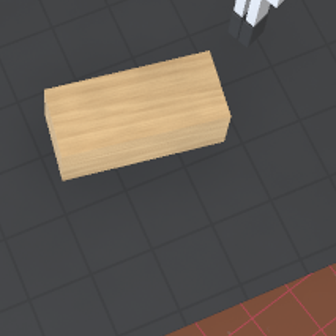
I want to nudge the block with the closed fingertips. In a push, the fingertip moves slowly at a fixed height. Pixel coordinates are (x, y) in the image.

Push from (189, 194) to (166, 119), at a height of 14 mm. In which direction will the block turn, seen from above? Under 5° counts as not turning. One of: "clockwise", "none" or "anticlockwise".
anticlockwise
